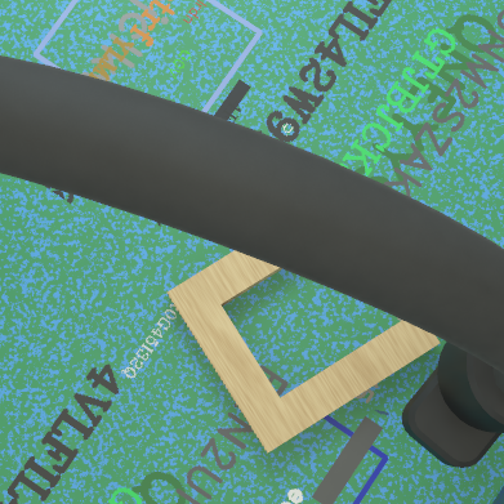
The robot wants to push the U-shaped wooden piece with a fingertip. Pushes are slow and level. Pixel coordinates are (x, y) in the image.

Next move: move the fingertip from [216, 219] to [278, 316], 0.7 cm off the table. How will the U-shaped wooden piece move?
It slides along with almost no turn.
